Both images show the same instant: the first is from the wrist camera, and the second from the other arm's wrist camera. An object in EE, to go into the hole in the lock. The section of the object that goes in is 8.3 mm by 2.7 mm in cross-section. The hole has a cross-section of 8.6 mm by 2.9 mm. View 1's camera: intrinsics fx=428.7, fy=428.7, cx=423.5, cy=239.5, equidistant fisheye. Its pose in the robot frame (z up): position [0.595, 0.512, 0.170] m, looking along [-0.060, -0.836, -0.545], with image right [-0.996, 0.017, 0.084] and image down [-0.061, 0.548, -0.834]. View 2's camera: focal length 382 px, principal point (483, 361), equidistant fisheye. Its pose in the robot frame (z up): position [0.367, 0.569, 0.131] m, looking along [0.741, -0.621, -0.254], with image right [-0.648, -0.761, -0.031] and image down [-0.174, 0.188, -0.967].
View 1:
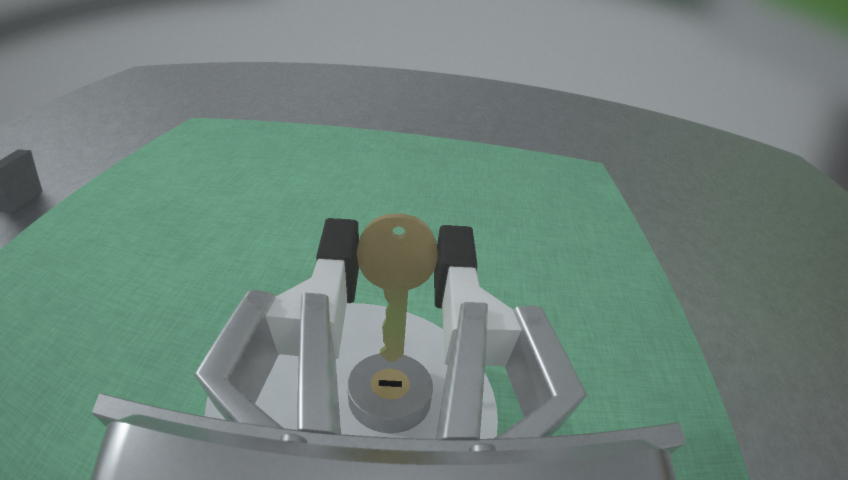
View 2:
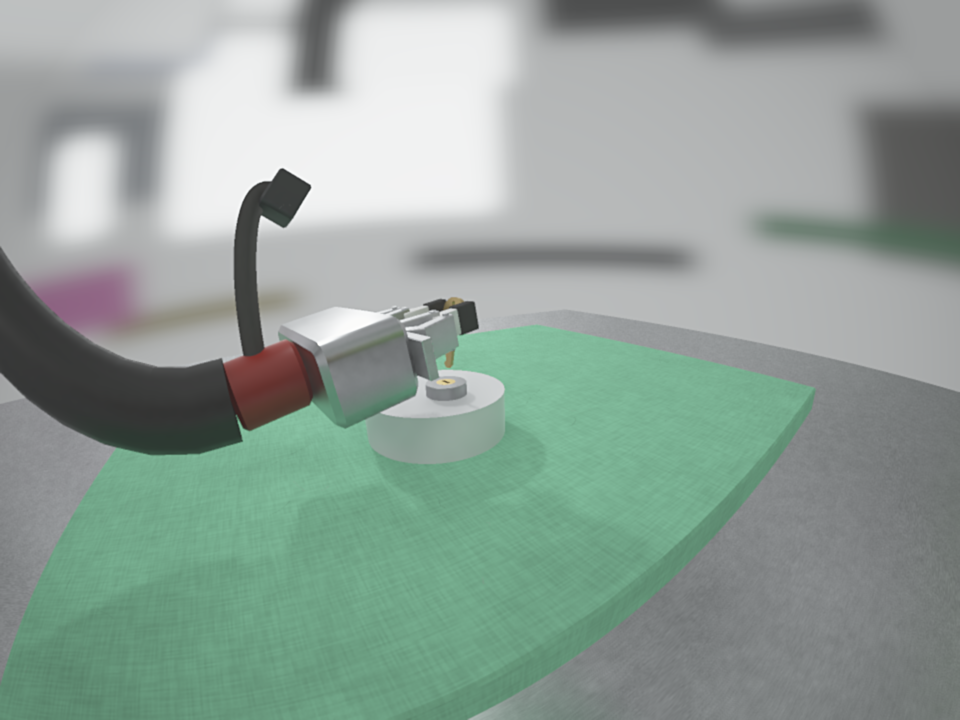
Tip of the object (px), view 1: (391, 359)
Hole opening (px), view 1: (390, 383)
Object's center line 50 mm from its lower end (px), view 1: (399, 225)
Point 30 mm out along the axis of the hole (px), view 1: (393, 326)
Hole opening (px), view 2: (445, 381)
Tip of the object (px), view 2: (448, 367)
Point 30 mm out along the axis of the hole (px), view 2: (443, 342)
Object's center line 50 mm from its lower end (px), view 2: (455, 301)
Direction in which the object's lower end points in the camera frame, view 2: [-0.12, 0.98, 0.13]
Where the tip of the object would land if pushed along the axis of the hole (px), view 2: (448, 381)
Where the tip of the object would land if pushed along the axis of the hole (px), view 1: (390, 377)
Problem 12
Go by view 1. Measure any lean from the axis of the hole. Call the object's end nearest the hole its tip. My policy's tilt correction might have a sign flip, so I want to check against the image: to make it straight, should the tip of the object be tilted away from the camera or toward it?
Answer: The tip should be tilted away from the camera.
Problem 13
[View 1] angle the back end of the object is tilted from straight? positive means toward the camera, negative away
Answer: -11°
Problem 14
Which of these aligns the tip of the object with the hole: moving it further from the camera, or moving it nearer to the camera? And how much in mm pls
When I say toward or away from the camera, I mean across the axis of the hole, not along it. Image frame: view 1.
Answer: Nearer, 3 mm
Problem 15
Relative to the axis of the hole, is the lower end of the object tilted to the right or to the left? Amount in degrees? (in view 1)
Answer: 0°
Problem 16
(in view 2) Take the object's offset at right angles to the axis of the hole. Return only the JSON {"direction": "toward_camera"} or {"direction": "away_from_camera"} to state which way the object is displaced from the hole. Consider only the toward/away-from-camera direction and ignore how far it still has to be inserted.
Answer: {"direction": "away_from_camera"}
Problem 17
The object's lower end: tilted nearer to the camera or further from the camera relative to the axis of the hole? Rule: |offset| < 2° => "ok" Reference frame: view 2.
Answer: Nearer
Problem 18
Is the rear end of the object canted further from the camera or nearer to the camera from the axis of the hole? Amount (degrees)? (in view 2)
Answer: Further, 6°
